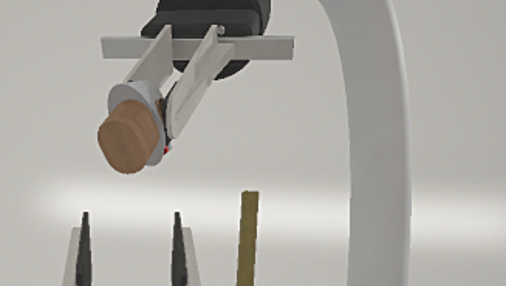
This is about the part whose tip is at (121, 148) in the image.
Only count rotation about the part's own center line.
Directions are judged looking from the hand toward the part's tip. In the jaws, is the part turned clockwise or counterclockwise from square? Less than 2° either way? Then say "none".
Clockwise
